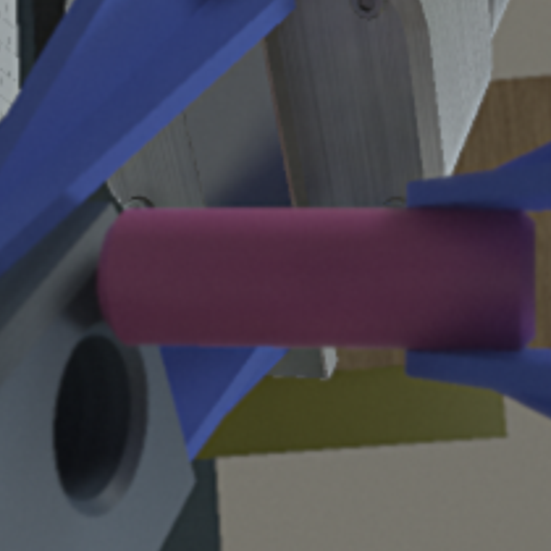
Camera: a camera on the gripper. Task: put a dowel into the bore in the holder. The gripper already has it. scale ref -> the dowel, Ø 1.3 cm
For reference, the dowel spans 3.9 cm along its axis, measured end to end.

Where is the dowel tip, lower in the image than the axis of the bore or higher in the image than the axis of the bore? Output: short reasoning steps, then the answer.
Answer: Tip at [117, 276], bore at [104, 417]
Gap along the axis ≈ 1.0 mm
Pushed straight in, it lands at [108, 276]
Its miss has a component of 141.6 px toward the top of the picture
Scale that way ≈ 10.48 px/mm
Offset = 141.6 / 10.48 = 13.5 mm
Final answer: higher
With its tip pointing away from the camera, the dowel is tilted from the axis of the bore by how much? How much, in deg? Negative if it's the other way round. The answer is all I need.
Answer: -9
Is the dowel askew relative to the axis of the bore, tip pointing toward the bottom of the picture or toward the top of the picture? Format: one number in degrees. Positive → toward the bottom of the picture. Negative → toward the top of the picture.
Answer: 1
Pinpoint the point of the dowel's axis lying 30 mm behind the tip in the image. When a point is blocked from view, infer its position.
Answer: [431, 278]
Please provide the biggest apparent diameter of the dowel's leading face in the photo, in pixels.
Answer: 108 px
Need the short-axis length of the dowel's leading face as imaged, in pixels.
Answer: 37 px
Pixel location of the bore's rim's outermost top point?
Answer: [109, 334]
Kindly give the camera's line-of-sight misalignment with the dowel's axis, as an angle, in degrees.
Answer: 71°
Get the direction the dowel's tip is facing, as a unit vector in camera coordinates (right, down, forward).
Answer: [-0.99, 0.00, 0.17]
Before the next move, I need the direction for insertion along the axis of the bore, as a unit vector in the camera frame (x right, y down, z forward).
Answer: [-0.95, -0.01, 0.31]
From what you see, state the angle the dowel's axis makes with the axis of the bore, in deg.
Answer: 9°
